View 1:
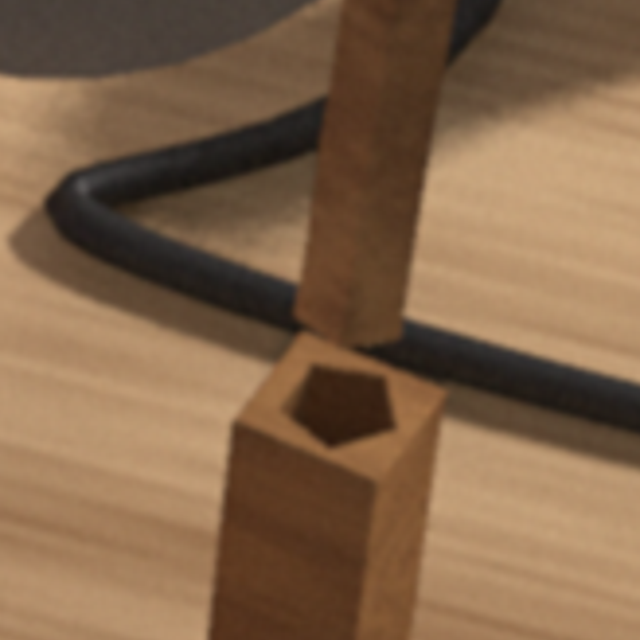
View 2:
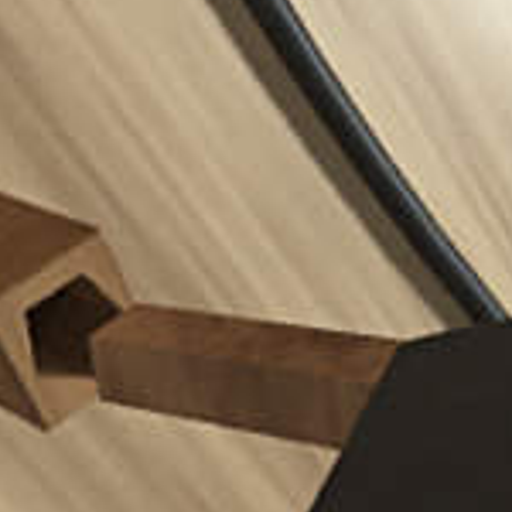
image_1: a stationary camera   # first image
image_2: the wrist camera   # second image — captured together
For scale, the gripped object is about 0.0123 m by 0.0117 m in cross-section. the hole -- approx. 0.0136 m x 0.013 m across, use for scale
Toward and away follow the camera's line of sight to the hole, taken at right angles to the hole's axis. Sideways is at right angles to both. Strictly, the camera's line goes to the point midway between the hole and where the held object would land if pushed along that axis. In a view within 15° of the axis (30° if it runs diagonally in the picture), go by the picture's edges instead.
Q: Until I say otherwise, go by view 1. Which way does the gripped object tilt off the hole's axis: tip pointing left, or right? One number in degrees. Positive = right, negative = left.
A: -1
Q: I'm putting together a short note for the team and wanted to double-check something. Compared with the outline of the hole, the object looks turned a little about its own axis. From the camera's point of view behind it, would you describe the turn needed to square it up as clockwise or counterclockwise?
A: Counterclockwise
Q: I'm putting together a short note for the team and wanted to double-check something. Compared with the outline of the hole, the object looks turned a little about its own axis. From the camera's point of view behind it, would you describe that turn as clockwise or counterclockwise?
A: Clockwise
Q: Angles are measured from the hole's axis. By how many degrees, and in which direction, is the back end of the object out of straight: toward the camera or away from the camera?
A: 9°, away from the camera
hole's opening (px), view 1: (339, 404)
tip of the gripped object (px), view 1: (350, 320)
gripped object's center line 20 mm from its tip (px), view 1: (373, 173)
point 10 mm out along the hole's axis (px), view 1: (347, 342)
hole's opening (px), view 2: (74, 332)
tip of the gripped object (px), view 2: (129, 357)
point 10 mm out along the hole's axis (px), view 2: (115, 350)
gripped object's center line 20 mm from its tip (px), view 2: (241, 377)
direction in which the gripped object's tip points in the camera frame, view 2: [-0.74, -0.13, 0.66]
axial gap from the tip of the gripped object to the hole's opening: 13.4 mm
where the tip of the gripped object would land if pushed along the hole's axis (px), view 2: (74, 332)
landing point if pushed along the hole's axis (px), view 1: (339, 405)
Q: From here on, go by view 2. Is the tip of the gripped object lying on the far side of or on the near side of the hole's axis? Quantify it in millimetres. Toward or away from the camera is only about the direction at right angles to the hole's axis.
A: 0.0 mm
